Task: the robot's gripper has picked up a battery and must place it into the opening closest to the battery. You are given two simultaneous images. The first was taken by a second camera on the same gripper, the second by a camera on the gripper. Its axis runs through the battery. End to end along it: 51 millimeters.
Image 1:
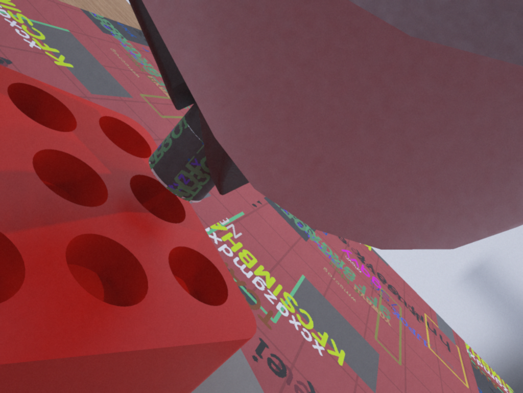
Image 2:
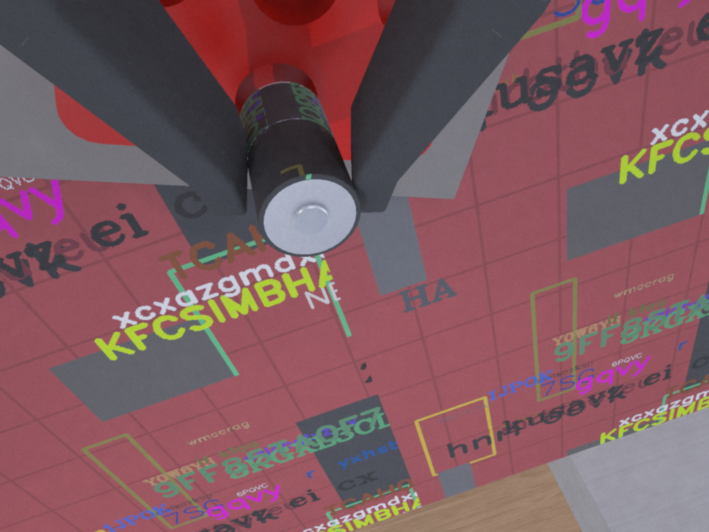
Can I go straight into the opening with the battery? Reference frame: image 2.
Yes. It's lined up and straight, so push it straight in.
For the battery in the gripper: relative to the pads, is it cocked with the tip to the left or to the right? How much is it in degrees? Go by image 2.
11° left
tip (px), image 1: [175, 178]
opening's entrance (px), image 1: [158, 198]
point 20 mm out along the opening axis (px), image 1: [189, 163]
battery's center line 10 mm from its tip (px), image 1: [191, 160]
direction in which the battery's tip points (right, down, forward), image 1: [-0.66, 0.69, 0.30]
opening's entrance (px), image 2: [277, 103]
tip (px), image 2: [282, 120]
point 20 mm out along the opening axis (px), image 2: [286, 134]
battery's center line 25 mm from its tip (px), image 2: [294, 164]
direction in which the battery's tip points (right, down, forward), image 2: [-0.23, -0.65, 0.72]
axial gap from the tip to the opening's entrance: 11.3 mm
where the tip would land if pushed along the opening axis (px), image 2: [277, 103]
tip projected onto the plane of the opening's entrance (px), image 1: [159, 198]
